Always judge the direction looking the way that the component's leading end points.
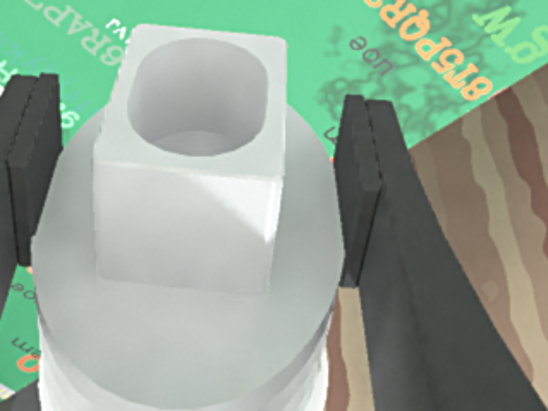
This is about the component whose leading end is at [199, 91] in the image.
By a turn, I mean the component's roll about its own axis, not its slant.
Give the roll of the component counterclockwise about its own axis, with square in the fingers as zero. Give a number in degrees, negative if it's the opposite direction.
3.2
